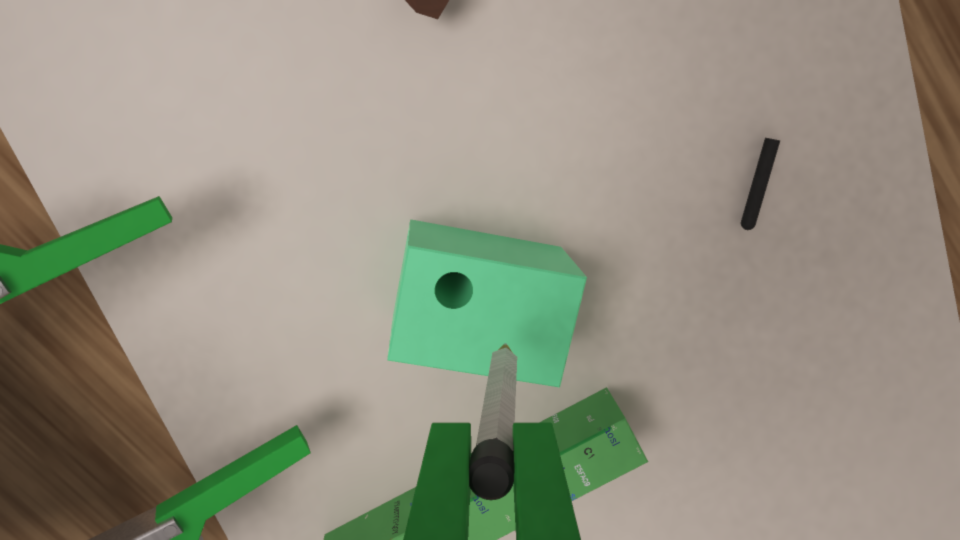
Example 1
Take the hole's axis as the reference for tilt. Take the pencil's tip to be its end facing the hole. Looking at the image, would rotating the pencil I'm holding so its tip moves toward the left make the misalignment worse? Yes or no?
No

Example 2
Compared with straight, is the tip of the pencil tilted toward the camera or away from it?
The tip is tilted 8° away from the camera.

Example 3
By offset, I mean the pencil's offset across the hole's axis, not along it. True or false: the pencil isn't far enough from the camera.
False

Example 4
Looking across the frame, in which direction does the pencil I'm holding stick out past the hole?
To the right.
